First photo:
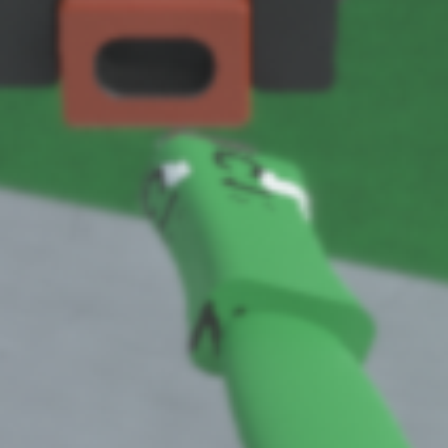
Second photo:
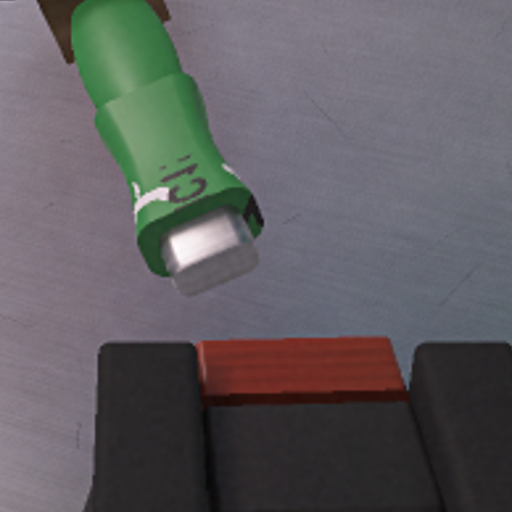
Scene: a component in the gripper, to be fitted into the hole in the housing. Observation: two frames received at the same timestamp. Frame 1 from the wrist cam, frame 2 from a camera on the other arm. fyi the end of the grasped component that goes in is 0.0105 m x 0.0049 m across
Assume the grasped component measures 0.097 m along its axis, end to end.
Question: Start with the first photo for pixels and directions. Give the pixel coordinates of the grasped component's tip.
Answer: (206, 159)
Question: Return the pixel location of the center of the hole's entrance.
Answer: (154, 68)
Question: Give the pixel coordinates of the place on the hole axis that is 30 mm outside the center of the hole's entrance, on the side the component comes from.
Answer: (147, 213)
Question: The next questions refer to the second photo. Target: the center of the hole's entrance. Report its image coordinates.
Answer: (288, 389)
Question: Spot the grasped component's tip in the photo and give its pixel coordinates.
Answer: (217, 270)
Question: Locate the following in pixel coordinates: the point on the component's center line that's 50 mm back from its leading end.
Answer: (126, 58)
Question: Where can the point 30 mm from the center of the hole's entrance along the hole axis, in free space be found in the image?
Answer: (254, 223)
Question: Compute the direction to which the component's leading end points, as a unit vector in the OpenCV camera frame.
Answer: [0.22, 0.54, -0.82]
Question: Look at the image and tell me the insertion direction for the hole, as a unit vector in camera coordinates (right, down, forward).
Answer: [0.04, 0.51, -0.86]
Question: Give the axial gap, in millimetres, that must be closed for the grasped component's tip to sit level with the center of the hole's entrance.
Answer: 20.2 mm
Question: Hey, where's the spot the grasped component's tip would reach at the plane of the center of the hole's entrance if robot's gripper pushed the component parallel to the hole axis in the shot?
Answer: (235, 389)
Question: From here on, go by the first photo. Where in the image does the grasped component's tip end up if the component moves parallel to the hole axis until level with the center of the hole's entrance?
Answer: (207, 65)
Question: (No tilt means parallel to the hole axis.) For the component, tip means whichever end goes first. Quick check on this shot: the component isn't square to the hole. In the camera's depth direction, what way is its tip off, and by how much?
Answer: Away from the camera, 3°
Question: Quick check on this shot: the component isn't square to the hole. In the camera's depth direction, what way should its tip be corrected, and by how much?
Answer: Toward the camera, 3°
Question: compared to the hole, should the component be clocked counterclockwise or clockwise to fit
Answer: counterclockwise
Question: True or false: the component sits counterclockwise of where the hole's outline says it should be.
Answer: False.
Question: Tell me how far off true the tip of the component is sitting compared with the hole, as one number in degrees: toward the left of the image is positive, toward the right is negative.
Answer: 10°
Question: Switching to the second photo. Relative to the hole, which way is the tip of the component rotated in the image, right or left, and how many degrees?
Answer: Right, 10 degrees
